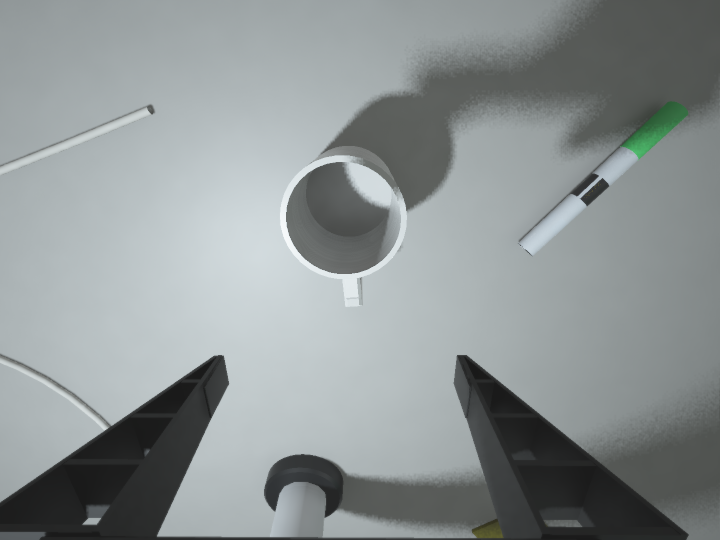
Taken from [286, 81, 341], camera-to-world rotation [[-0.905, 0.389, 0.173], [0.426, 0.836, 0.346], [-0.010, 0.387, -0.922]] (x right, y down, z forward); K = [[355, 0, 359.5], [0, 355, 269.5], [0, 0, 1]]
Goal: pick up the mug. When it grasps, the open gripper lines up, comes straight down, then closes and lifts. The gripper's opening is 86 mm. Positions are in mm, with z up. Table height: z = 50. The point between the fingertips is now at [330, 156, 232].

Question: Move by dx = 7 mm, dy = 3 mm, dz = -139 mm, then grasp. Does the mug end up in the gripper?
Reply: Yes.
